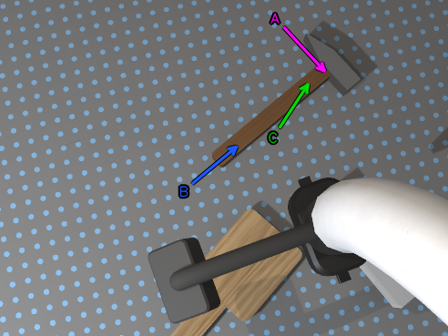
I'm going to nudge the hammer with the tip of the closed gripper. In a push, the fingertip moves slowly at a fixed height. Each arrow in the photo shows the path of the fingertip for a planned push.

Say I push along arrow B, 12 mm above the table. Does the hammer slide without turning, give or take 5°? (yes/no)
yes
